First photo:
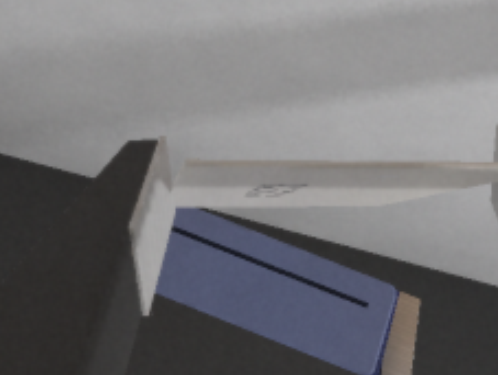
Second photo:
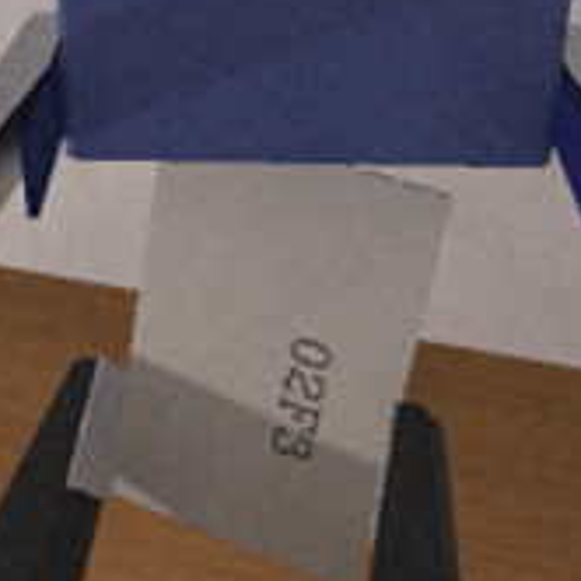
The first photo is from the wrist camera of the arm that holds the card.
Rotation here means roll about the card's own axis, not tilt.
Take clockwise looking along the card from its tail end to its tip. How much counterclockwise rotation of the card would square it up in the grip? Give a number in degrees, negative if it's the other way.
1
